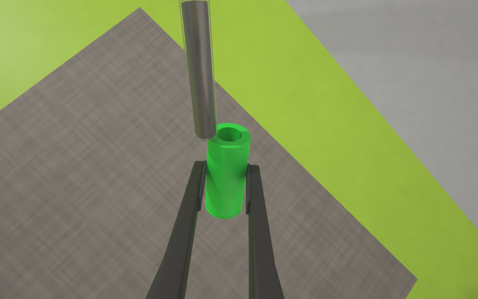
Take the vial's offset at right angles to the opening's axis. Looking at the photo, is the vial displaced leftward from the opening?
Yes
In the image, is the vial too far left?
Yes
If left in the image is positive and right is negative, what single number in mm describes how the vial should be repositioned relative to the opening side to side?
-9 mm
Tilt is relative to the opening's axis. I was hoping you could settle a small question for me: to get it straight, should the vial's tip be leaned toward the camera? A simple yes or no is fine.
No
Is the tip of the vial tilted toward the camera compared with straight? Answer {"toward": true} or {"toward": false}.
{"toward": true}
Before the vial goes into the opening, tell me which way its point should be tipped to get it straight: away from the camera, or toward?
Away
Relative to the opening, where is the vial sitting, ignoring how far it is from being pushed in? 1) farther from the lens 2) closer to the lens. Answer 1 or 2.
2
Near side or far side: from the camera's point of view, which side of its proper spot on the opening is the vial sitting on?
Near side
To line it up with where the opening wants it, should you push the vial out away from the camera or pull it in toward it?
Push out
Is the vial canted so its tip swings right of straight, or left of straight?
Right
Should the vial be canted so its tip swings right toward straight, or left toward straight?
Left
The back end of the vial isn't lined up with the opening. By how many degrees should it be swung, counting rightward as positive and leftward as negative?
+6°
